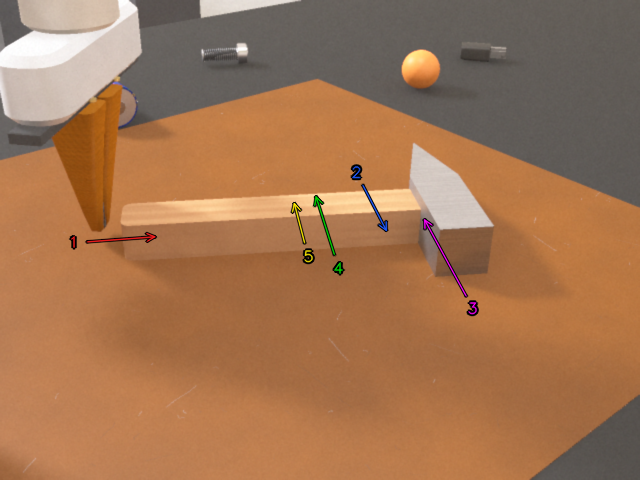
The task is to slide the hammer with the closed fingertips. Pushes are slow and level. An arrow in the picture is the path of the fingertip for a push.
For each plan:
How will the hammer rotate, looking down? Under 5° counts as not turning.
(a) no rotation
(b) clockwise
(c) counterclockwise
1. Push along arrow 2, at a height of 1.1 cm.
c
